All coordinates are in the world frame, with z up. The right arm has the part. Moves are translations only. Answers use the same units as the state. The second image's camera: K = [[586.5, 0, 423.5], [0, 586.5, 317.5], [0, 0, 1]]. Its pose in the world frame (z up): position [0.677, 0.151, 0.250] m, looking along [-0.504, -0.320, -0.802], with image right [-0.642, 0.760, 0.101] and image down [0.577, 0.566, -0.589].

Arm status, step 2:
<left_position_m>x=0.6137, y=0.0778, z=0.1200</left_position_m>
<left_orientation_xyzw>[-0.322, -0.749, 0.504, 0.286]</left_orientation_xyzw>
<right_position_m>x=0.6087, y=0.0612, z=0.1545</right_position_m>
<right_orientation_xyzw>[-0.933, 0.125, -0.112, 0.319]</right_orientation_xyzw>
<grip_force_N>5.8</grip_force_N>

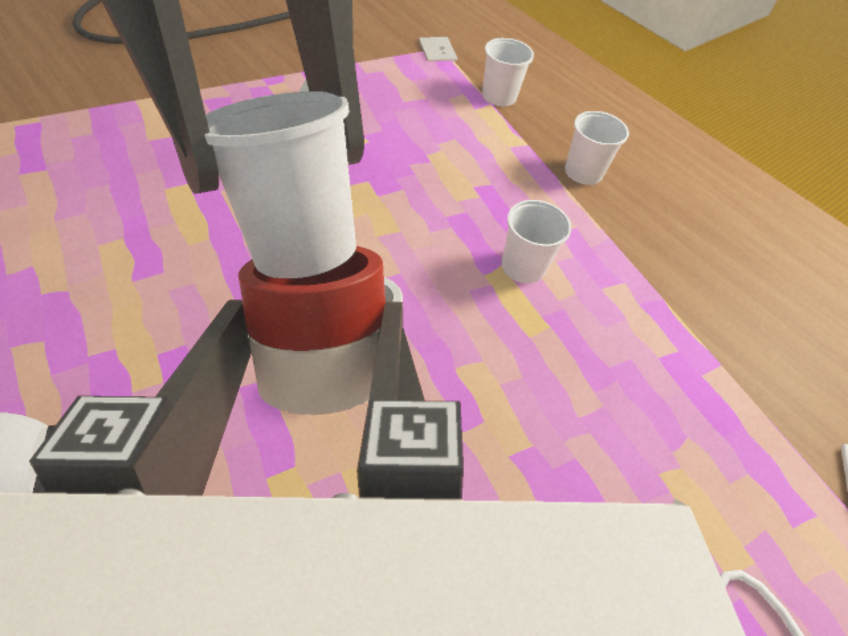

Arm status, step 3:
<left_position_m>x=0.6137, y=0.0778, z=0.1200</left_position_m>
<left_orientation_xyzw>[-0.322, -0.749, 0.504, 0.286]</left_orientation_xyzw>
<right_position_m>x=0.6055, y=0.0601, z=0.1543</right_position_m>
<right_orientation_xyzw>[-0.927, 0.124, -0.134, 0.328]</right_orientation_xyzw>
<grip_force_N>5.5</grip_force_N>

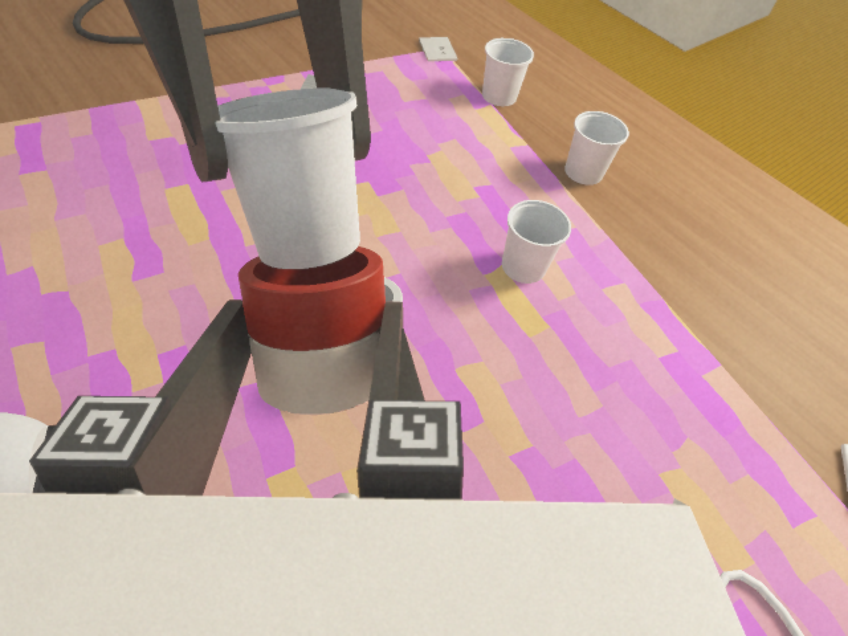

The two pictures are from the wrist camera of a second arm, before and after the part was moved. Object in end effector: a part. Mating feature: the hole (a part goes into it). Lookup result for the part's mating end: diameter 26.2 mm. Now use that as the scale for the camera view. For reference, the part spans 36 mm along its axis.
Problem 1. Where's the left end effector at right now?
x=0.6137, y=0.0778, z=0.1200
